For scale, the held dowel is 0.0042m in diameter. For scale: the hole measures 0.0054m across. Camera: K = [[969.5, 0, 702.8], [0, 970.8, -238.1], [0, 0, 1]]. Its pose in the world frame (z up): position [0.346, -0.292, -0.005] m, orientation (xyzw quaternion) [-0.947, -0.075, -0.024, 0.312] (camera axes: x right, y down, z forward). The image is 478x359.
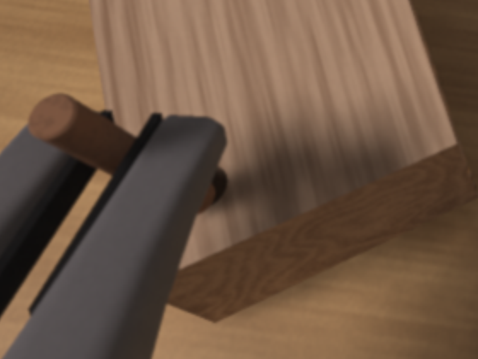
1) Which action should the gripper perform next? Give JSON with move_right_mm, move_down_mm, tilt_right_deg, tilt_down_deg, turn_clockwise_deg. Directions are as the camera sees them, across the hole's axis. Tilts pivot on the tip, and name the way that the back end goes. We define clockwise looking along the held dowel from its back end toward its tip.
{"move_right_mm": 0.0, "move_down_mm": -1.7, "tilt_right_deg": 0, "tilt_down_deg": -2, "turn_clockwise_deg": 0}
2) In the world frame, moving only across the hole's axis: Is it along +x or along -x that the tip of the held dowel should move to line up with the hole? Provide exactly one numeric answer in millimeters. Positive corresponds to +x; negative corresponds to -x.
-0.2
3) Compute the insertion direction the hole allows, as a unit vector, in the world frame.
[0.00, 0.00, -1.00]
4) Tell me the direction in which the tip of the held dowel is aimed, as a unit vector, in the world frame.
[0.00, 0.03, -1.00]
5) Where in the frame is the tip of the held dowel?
(198, 197)
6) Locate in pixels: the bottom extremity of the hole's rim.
(199, 208)
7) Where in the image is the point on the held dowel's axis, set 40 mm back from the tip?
(55, 117)
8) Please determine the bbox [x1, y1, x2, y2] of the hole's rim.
[182, 164, 227, 208]
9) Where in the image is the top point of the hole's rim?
(211, 164)
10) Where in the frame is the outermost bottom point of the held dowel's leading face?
(193, 215)
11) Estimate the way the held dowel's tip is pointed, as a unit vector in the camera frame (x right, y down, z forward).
[-0.09, 0.56, 0.82]
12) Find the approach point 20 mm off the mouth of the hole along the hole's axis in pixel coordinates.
(149, 144)
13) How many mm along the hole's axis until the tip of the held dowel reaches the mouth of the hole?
1.2 mm
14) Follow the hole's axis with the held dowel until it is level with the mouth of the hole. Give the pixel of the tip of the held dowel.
(201, 200)
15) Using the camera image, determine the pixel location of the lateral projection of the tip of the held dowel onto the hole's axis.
(202, 184)
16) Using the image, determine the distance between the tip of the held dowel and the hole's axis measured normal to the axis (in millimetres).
1.7 mm
